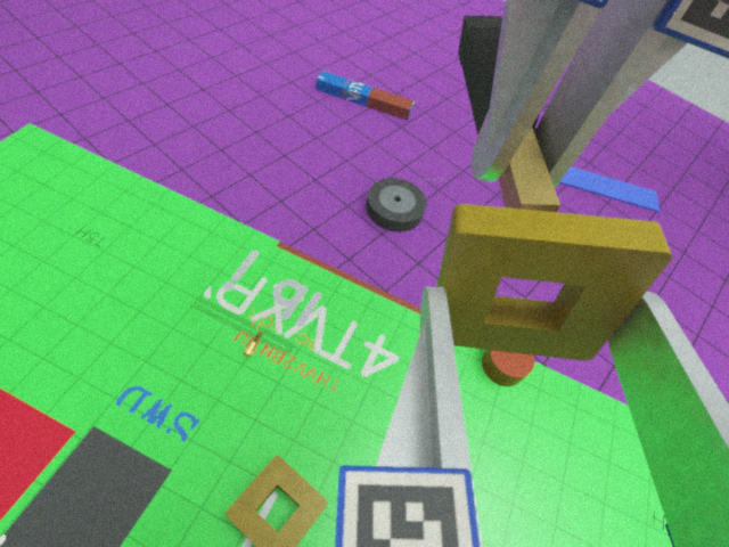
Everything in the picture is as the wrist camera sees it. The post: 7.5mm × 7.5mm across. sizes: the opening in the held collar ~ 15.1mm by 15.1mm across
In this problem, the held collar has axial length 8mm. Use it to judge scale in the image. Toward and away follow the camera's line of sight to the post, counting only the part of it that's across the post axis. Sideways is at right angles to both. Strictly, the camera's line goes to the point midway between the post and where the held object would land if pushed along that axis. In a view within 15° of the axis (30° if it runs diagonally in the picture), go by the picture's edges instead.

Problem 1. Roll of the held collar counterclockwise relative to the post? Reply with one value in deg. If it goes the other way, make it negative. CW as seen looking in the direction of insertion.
0
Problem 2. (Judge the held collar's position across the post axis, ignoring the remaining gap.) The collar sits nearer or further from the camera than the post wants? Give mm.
Further, 8.7 mm.
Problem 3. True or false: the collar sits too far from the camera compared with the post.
True
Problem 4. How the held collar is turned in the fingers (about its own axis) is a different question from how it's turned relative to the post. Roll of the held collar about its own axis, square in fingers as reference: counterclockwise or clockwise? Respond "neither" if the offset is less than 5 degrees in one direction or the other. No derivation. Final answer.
neither
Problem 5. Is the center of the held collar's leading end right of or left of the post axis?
left
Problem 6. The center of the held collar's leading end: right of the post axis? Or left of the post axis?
left
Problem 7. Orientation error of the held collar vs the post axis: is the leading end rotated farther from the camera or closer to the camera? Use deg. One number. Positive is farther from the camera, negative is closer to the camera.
+3
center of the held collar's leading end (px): (528, 276)
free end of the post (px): (535, 218)
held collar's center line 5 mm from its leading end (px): (530, 295)
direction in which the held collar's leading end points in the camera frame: [0.13, -0.76, 0.63]
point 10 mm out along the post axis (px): (546, 256)
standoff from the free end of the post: 6.9 mm
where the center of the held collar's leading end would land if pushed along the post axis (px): (521, 251)
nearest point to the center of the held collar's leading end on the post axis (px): (542, 244)
